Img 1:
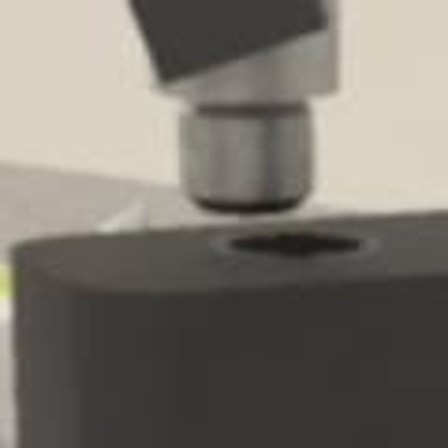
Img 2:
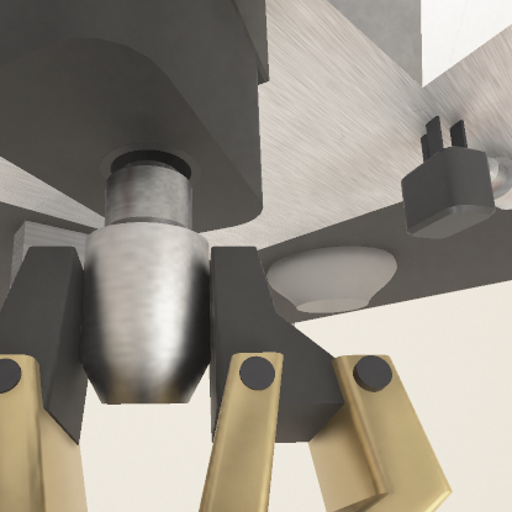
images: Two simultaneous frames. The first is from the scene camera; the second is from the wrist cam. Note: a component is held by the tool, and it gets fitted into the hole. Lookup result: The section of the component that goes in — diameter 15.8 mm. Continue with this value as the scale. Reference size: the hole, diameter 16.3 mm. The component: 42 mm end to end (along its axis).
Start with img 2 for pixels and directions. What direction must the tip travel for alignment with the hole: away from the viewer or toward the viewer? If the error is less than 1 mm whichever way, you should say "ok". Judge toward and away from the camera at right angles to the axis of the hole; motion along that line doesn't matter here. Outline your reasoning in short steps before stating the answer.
Img 2: tip at (149, 176), hole at (151, 172)
Img 1: tip at (248, 209), hole at (296, 244)
Let g be the gap along the axis, d the offset away from img 2's camera, and s the offset to the right in img 2
s ≈ -0.3 mm
In img 2 it looks 0.8 mm out along the axis: 0.87 g + 0.49 d = 0.8
In img 1 it looks -5.5 mm across the axis (right is positive): 0.98 d + 0.18 s = -5.5
Solving: g = 4.0 mm, d = -5.6 mm
Answer: away
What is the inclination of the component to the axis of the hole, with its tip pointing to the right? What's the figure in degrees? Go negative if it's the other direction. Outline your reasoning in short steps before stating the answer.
Tip at (149, 176)
30 mm back along its center line: (146, 334)
If it were straight, that would be at (147, 334)
The difference has a component of 0.2 px to the left
At about 5.81 px/mm, that's 0.2 / 5.81 = 0.0 mm
Its back end leans asin(0.0 / 30) = 0° that way
Answer: 0
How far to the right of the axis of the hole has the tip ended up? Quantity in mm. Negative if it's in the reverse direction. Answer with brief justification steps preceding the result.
Tip at (149, 176), hole at (151, 172)
Gap along the axis ≈ 4.0 mm
Pushed straight in, it lands at (149, 157)
Its miss has a component of 1.8 px to the left
Scale that way ≈ 5.13 px/mm
Offset = 1.8 / 5.13 = 0.4 mm
Answer: -0.4
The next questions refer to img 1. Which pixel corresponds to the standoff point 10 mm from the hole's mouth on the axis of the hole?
(294, 158)
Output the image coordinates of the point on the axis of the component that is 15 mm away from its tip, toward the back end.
(244, 79)
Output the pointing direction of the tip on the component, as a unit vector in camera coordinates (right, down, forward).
[-0.02, 0.93, 0.36]
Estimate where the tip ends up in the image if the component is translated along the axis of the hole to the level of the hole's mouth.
(249, 243)
